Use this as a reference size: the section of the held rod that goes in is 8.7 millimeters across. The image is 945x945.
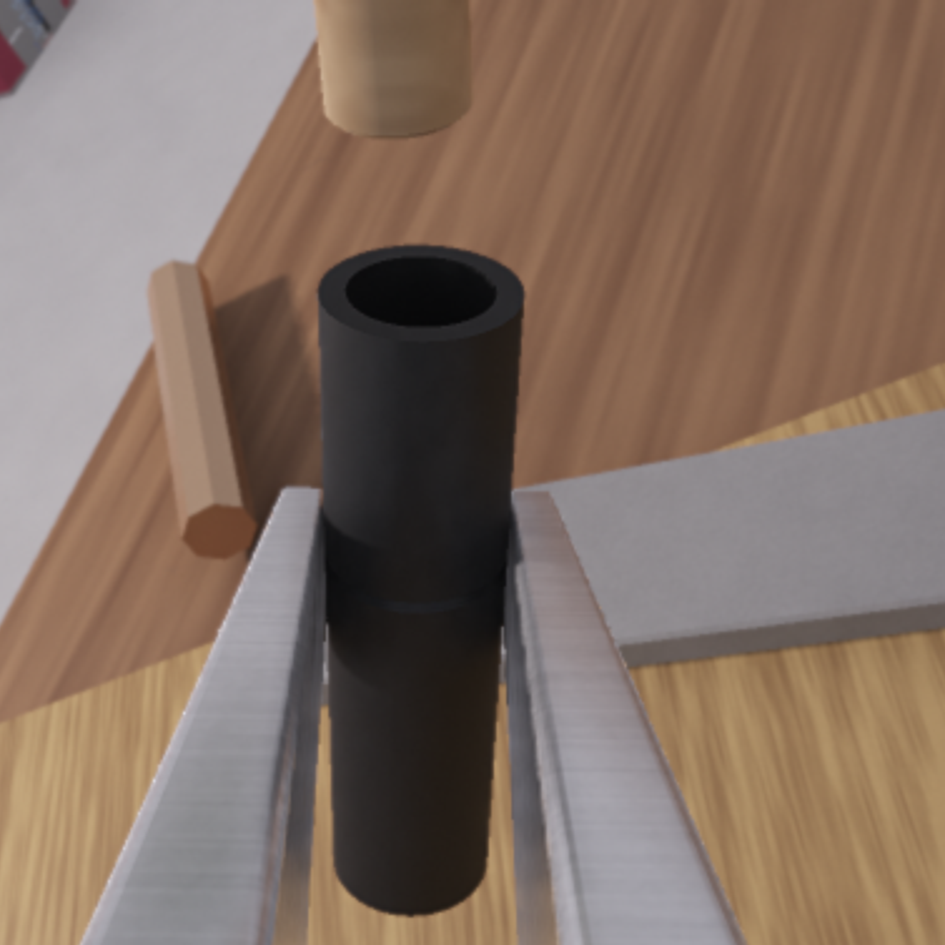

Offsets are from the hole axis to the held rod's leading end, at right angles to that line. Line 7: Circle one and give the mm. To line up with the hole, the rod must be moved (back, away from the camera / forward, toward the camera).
Forward, toward the camera, 2.5 mm
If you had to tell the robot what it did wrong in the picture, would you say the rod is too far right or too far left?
I'd say it's too far left.
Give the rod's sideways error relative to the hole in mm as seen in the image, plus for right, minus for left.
-1.5 mm
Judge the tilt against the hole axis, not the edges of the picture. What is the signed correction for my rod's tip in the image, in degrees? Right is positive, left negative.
-4°
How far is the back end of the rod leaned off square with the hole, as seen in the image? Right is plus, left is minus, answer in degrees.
-4°
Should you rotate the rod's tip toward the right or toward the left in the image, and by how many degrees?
Toward the left, 4°
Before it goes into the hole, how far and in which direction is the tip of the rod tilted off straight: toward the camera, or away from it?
3° away from the camera
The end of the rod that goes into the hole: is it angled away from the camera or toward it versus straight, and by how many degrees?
Away from the camera, 3°
